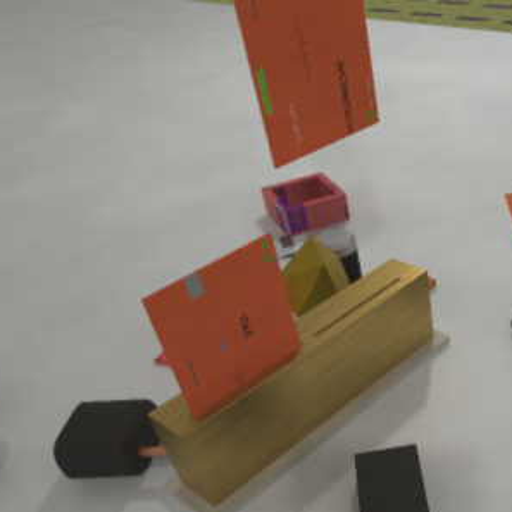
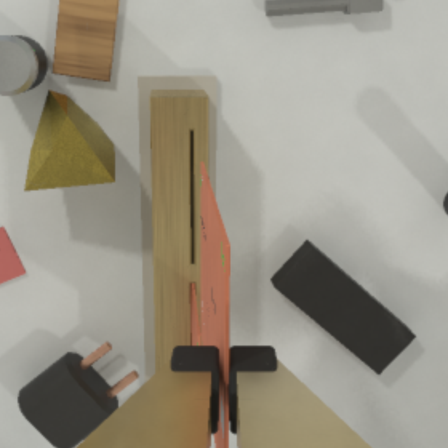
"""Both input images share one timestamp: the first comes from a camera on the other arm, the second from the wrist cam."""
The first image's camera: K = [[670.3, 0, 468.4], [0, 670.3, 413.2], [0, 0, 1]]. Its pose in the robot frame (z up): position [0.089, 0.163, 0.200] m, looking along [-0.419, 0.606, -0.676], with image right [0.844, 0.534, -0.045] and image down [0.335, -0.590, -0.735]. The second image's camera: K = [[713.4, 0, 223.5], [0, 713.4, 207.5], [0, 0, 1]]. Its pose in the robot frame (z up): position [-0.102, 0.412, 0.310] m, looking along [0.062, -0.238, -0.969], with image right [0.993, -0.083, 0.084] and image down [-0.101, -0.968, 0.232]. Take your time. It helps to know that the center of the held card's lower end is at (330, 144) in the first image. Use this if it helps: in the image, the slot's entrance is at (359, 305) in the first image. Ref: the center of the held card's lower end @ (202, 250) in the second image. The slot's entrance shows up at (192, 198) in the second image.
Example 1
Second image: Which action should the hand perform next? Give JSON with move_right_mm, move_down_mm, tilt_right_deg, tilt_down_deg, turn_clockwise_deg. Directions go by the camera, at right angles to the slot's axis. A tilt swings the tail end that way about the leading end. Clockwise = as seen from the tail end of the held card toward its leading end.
{"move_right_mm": 0.0, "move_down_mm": 0.3, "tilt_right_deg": 0, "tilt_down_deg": 0, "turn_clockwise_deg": 0}
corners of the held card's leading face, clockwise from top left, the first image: (277, 167), (375, 123), (376, 123), (279, 168)
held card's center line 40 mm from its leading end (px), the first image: (308, 25)
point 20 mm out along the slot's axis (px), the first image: (351, 266)
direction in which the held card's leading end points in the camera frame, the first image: [0.05, 0.74, 0.68]
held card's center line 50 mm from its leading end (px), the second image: (213, 313)
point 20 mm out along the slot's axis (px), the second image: (194, 210)
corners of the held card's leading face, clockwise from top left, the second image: (200, 166), (203, 166), (204, 330), (201, 330)
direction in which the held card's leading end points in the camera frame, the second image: [-0.08, -0.23, 0.97]
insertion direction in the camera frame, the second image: [-0.08, -0.23, 0.97]
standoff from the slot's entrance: 72.2 mm
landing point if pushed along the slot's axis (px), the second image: (192, 198)
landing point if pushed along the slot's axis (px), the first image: (359, 304)
